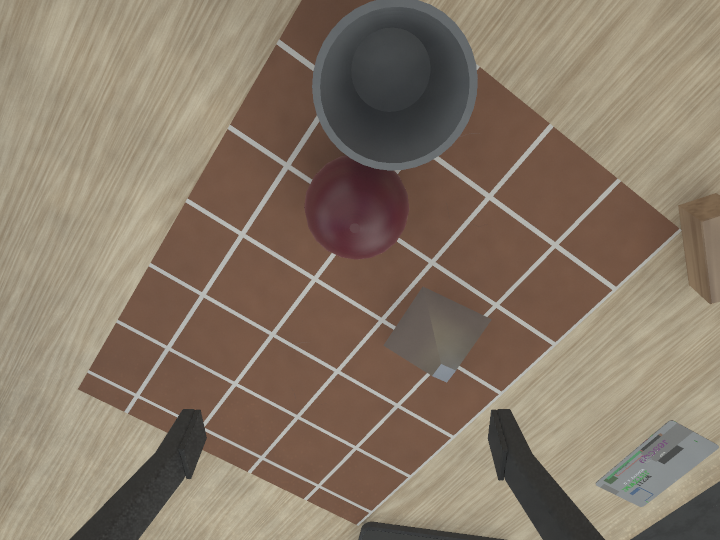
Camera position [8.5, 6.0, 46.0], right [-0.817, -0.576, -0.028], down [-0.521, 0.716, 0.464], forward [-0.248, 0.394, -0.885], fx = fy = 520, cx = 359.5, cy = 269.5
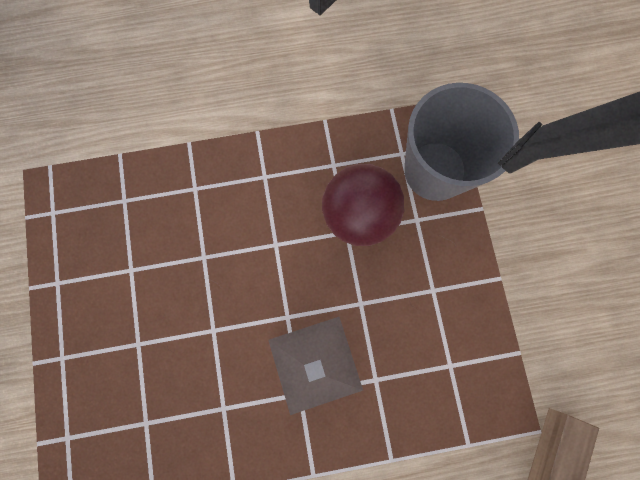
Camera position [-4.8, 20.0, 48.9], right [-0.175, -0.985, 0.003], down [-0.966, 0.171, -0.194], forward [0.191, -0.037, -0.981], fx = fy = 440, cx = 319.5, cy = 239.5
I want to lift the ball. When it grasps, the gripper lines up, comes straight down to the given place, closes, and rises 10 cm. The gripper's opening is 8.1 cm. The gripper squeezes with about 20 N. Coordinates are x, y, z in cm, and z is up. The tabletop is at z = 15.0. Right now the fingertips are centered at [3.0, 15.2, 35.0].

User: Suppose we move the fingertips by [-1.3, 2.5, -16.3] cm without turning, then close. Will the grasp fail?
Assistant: Yes.
